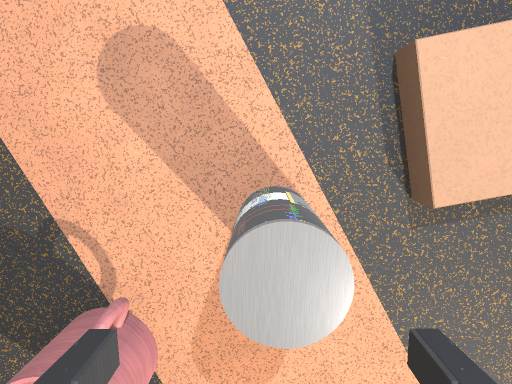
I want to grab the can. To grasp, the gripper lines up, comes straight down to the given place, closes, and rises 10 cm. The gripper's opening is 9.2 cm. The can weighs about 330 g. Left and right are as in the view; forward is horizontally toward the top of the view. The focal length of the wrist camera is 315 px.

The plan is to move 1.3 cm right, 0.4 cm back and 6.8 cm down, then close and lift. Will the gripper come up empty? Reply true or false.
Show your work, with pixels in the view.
Open fingertips: (200, 272) and (372, 272)
Their height above the table: 10.7 cm
Way in: clear.
The fingers overlap it by 1.5 cm from their tips.
Width at the pads: 6.5 cm
Once gripped, the pads press on it head-on.
Weight: about 330 g
Center of mass: (279, 246), 0.1 cm horizontally from the middle of where it's gripped
The pads can hold that.
Answer: false
